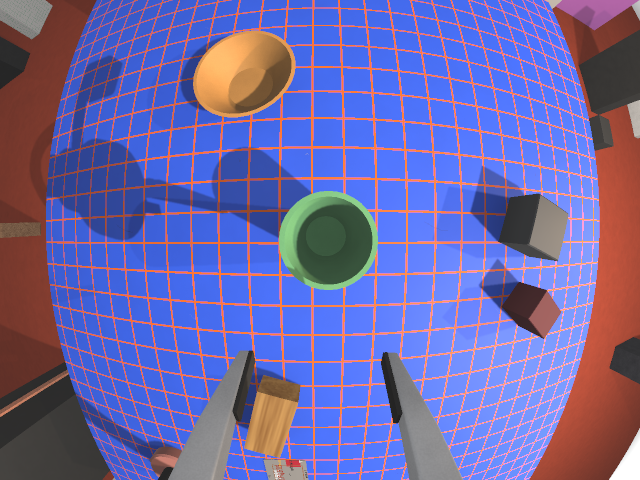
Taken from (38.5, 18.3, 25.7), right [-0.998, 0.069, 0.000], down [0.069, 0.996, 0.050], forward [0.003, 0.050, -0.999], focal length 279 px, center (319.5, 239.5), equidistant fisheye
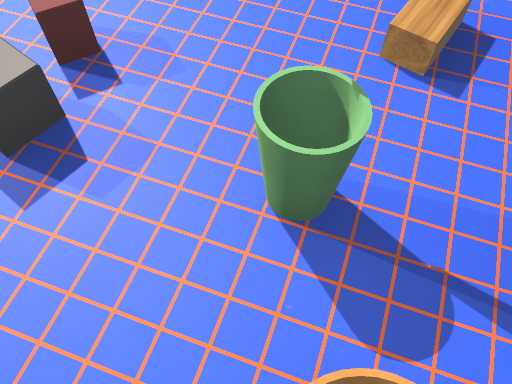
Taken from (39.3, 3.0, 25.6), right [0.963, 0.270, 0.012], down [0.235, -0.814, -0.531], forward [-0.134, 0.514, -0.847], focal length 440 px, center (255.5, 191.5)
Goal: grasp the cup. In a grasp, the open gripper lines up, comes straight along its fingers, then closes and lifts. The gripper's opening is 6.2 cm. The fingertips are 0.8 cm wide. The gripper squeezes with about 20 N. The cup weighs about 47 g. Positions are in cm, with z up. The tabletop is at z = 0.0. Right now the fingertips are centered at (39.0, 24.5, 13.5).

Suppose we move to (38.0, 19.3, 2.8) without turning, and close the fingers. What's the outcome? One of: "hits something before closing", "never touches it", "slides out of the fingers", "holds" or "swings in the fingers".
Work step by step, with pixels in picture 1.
Open fingertips: (289, 237) and (364, 238)
Their height above the table: 2.8 cm
Way in: clear.
The fingers overlap it by 6.3 cm from their tips.
Width at the pads: 5.3 cm
Once gripped, the pads press on it about 20° from head-on.
Weight: about 47 g
Center of mass: (326, 237)
The pads can hold that.
Answer: holds

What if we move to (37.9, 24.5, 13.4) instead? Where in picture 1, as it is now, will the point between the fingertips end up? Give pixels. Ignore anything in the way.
(342, 355)
